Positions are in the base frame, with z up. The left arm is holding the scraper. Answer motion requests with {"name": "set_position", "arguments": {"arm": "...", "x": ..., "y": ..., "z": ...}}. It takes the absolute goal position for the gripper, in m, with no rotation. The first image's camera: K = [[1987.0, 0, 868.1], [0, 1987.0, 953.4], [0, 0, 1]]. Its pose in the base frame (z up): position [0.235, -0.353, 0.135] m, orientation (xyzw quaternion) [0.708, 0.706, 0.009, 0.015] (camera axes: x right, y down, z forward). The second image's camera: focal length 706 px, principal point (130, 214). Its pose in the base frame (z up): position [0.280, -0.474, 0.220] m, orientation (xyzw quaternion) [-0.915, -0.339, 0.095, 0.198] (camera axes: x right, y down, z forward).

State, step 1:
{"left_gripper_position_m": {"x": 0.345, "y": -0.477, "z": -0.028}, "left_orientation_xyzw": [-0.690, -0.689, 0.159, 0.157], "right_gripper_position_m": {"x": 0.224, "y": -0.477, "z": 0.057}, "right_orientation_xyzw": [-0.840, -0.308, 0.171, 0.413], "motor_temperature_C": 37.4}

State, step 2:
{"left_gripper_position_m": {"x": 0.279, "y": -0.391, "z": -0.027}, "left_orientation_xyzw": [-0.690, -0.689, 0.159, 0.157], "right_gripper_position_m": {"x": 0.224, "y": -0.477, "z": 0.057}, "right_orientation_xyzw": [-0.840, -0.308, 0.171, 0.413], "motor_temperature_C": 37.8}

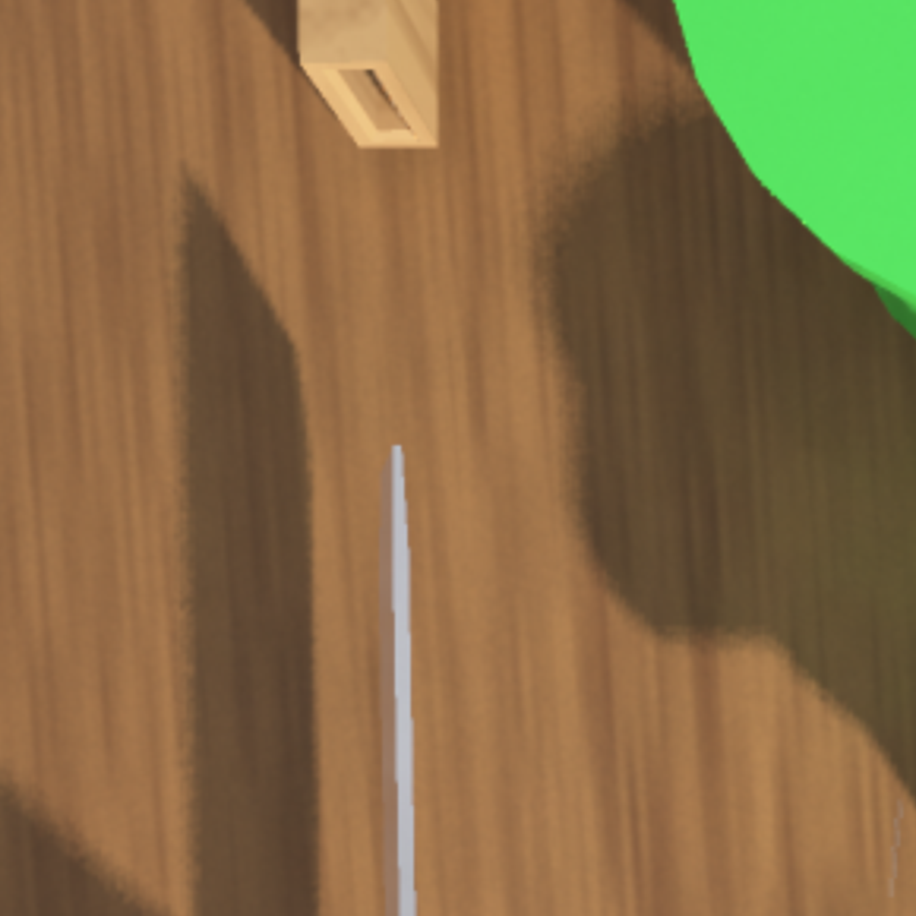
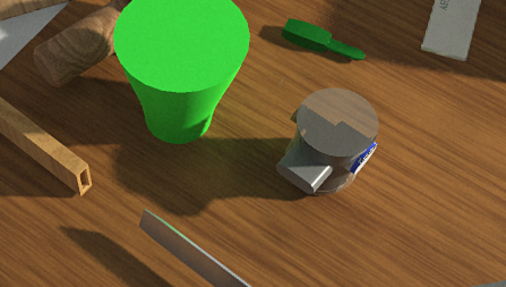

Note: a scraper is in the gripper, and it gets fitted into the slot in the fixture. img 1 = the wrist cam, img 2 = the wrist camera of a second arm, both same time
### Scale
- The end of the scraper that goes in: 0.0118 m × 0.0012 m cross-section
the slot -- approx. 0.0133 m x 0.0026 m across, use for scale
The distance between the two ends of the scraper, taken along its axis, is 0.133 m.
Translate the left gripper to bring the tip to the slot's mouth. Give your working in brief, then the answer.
Now at {"x": 0.279, "y": -0.391, "z": -0.027}
Move by {"x": -0.029, "y": -0.002, "z": -0.002}
x: 0.279 - 0.029 = 0.250
y: -0.391 - 0.002 = -0.393
z: -0.027 - 0.002 = -0.029
Answer: {"name": "set_position", "arguments": {"arm": "left", "x": 0.250, "y": -0.393, "z": -0.029}}
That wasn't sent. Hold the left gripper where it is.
{"name": "set_position", "arguments": {"arm": "left", "x": 0.279, "y": -0.391, "z": -0.027}}
